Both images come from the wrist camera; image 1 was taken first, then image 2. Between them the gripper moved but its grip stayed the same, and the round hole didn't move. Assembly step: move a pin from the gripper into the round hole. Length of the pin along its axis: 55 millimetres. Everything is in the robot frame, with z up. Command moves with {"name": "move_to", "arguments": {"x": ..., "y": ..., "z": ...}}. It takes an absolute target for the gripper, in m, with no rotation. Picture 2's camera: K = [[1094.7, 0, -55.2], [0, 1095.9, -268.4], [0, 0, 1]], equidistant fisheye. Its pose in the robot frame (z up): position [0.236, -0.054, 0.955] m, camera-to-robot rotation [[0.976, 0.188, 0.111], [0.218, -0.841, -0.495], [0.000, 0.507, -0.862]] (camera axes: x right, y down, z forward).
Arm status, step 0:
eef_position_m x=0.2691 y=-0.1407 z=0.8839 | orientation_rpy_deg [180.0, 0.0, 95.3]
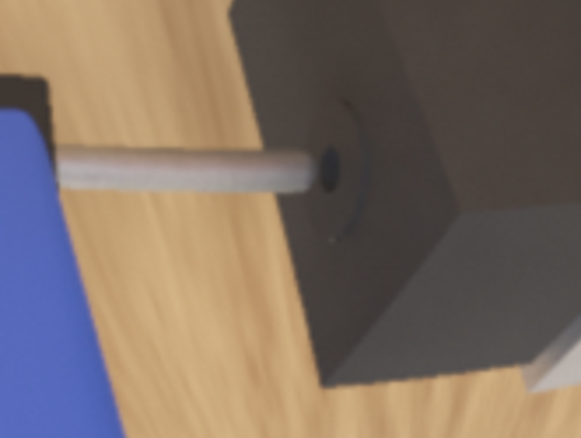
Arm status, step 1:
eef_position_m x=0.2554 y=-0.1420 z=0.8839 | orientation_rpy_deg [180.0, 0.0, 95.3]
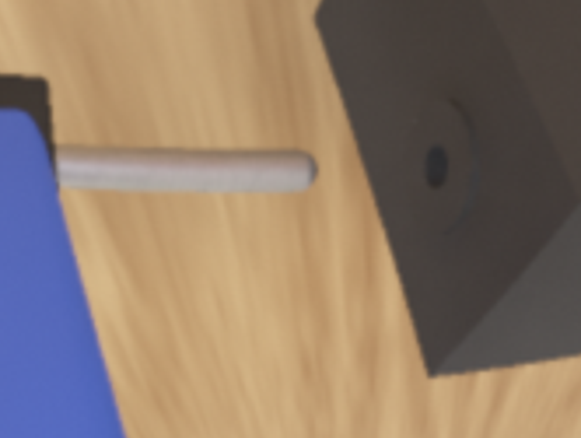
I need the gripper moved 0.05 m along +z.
{"name": "move_to", "arguments": {"x": 0.2554, "y": -0.1420, "z": 0.9339}}
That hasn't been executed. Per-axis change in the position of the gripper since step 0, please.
x=-0.0137 y=-0.0013 z=0.0000
